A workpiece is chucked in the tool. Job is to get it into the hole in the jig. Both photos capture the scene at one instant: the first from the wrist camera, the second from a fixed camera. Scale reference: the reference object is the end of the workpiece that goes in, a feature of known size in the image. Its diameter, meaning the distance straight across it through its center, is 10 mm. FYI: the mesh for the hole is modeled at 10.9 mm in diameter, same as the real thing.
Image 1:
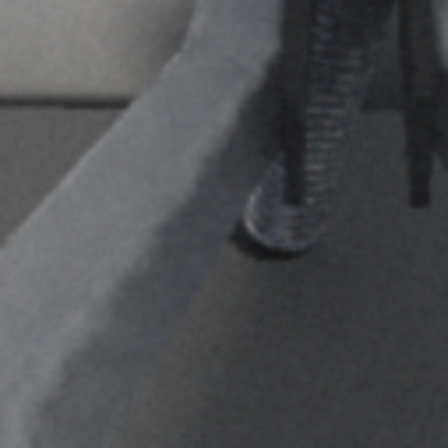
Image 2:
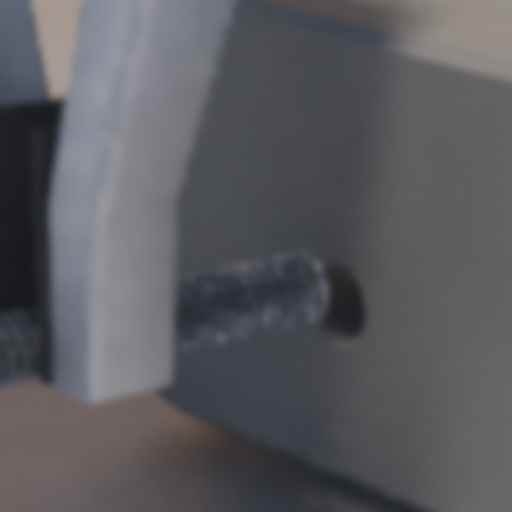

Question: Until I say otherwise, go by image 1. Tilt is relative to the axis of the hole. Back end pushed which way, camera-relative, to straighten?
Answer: Toward the camera.

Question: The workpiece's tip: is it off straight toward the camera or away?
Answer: Toward, by 5°.

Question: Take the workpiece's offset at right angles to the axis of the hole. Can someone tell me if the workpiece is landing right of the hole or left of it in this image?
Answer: It's landing right of it.

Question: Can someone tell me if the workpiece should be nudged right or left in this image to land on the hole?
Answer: It should be nudged left.

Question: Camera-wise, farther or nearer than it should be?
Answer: Nearer

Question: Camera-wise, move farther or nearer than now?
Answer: Farther

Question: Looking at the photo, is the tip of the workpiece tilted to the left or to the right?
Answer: To the left.

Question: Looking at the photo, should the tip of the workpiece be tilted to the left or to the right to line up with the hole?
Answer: To the right.

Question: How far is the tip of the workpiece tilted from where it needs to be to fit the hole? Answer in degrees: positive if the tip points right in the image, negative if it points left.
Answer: -15°
